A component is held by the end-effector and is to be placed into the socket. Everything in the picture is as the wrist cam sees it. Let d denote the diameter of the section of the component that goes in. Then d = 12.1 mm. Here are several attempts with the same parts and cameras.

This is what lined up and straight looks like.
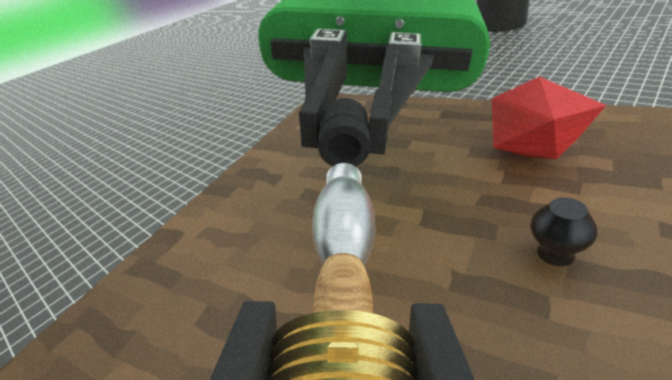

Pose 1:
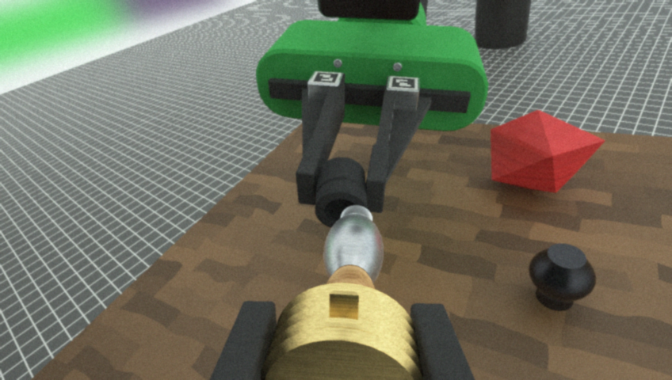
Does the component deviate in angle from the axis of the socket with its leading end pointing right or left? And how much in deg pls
right, 3.5 deg
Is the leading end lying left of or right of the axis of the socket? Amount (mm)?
right, 5.9 mm
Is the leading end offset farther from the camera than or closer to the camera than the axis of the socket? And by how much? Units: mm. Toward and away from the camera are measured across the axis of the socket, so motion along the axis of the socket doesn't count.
farther, 0.4 mm
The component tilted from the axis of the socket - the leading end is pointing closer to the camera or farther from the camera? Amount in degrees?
farther, 18.8 deg
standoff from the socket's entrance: 3.7 mm

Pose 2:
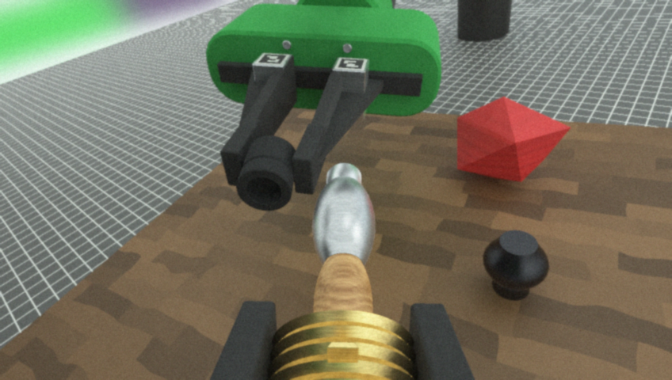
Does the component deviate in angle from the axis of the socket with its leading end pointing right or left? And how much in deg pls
0.0 deg
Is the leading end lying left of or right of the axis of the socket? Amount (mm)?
right, 27.6 mm
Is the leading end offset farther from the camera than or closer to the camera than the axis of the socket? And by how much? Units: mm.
closer, 12.4 mm
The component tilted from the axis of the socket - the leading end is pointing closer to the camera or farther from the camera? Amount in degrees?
0.0 deg
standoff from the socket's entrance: 0.1 mm

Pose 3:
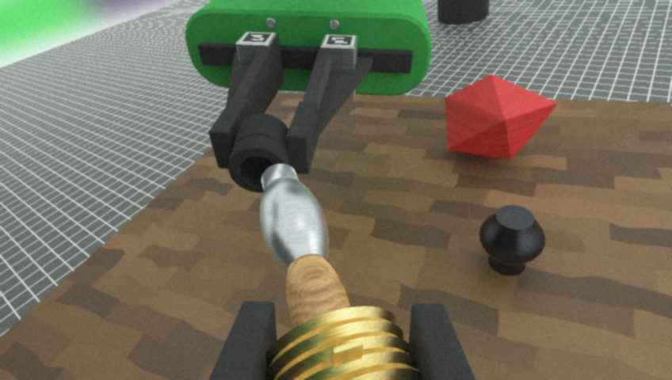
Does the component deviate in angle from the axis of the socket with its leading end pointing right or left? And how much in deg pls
left, 14.9 deg
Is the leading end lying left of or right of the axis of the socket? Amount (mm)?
right, 7.2 mm
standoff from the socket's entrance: 3.0 mm

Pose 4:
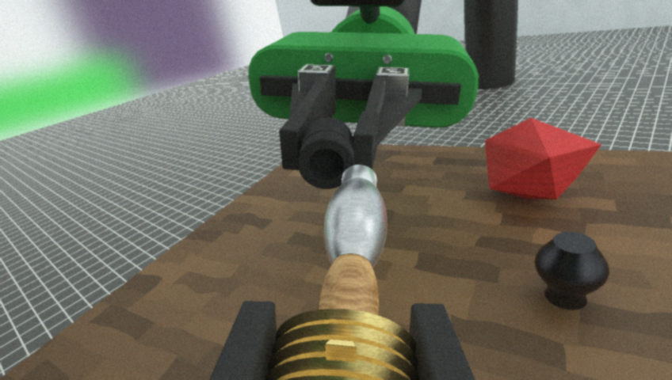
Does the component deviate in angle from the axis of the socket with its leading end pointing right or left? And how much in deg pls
right, 4.4 deg
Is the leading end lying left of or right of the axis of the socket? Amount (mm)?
right, 12.0 mm
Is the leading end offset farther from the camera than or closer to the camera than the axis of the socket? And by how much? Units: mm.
farther, 2.6 mm
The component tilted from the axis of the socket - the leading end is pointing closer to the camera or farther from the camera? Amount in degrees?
closer, 9.2 deg
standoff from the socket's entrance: 4.2 mm

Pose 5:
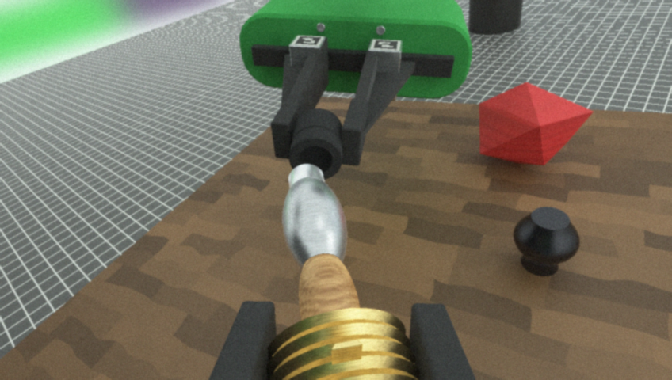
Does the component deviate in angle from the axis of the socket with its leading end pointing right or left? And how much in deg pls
left, 11.1 deg
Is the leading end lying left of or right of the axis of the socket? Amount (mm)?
left, 2.8 mm
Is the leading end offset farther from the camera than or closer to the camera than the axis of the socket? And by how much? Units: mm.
closer, 1.8 mm
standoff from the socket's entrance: 13.1 mm

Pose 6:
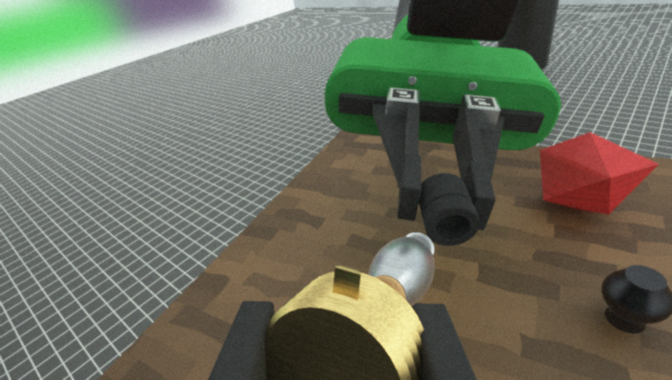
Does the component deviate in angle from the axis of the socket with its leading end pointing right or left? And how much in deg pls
right, 14.1 deg
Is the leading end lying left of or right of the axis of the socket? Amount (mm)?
left, 14.3 mm
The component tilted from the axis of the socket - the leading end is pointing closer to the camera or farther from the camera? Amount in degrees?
farther, 31.8 deg
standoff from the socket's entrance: 7.2 mm

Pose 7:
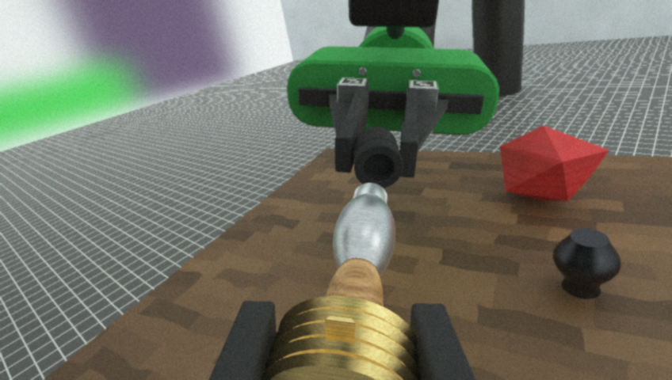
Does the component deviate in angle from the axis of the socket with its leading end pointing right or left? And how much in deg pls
right, 8.3 deg
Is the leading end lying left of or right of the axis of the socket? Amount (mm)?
left, 4.7 mm
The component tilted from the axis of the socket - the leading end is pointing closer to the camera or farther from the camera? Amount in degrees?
closer, 0.6 deg
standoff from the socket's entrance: 22.5 mm
